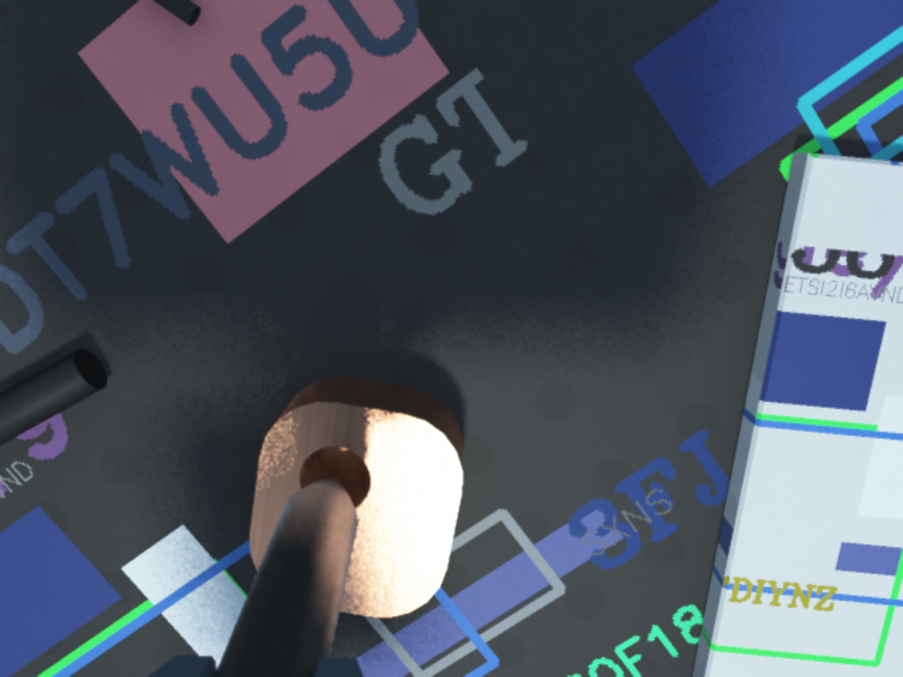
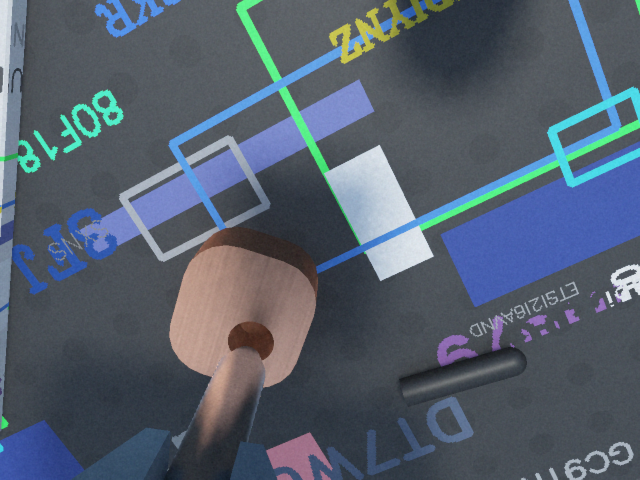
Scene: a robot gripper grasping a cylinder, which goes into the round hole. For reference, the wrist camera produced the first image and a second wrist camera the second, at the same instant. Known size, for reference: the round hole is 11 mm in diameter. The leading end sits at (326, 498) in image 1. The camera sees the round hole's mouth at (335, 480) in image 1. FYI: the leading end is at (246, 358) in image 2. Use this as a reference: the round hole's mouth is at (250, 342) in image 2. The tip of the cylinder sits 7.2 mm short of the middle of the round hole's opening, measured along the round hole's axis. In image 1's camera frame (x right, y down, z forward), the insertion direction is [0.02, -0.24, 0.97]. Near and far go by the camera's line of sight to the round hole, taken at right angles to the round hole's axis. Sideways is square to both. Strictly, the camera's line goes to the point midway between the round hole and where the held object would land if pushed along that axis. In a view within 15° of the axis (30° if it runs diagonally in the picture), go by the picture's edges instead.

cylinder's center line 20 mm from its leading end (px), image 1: (302, 578)
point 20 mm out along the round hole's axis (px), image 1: (310, 541)
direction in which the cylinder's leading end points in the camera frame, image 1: [0.00, -0.31, 0.95]
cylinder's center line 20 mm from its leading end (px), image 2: (227, 409)
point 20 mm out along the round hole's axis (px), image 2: (235, 392)
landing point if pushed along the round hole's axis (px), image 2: (251, 342)
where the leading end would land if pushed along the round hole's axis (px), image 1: (334, 479)

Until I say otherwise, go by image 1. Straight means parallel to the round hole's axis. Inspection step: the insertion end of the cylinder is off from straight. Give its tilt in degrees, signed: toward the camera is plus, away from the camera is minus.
3.1°

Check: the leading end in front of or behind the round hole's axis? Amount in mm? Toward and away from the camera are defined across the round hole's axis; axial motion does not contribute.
0.1 mm in front

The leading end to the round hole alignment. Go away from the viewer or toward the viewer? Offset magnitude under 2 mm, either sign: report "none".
none

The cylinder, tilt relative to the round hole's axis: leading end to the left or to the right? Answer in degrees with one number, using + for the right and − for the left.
-2.6

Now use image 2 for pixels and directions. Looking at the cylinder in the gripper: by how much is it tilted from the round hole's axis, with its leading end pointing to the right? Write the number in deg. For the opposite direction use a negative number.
1.7
